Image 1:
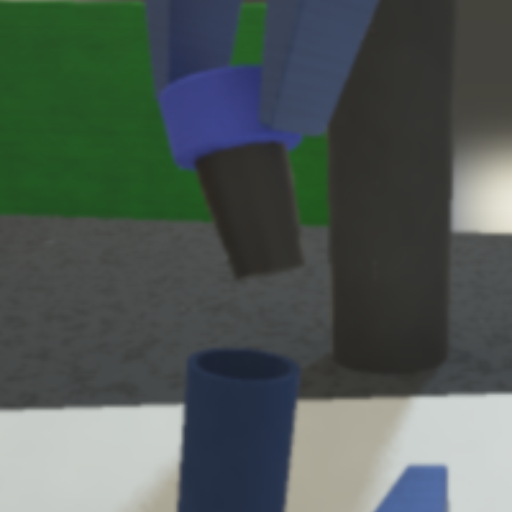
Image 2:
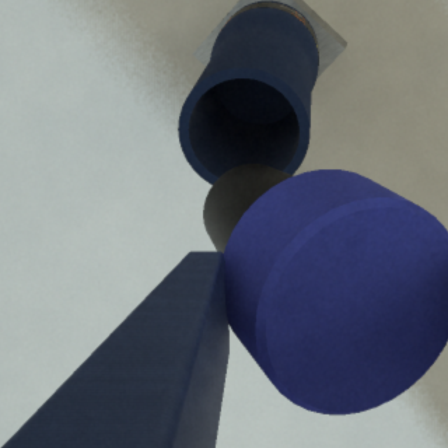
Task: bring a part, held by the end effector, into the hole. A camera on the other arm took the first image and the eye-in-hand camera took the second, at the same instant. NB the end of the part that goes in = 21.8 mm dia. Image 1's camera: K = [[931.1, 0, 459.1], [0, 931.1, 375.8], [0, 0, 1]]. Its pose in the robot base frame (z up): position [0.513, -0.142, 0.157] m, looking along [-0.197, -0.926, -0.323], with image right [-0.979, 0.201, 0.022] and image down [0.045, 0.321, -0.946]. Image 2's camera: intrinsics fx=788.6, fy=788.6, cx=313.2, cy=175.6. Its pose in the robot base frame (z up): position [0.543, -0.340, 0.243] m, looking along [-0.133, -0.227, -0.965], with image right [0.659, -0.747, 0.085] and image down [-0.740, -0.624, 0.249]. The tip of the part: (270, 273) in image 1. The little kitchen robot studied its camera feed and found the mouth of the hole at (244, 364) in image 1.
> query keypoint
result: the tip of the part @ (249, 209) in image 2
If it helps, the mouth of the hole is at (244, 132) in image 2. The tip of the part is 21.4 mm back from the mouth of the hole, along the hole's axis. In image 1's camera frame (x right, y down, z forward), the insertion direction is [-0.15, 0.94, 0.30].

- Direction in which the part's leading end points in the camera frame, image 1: [0.23, 0.97, 0.10]
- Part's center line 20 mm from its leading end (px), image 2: (292, 246)
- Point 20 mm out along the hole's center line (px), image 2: (234, 165)
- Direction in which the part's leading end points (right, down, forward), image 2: [-0.41, -0.25, 0.88]
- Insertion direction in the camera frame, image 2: [0.00, -0.34, 0.94]
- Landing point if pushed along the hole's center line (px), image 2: (257, 170)
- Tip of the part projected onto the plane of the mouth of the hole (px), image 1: (262, 357)

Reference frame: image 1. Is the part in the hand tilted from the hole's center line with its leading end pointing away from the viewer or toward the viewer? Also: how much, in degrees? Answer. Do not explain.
16° toward

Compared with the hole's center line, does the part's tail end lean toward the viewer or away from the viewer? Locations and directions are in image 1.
Away

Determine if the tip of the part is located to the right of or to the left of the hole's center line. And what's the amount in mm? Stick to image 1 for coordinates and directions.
4.1 mm right

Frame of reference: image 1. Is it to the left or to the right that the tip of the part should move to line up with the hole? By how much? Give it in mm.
4.1 mm left

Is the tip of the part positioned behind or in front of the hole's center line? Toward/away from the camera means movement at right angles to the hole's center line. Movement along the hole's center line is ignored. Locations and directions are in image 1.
Behind

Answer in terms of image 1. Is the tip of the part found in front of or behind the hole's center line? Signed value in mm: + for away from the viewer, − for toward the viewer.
+7.3

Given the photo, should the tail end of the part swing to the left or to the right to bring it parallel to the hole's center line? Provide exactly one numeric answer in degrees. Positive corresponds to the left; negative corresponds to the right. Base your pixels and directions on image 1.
-19
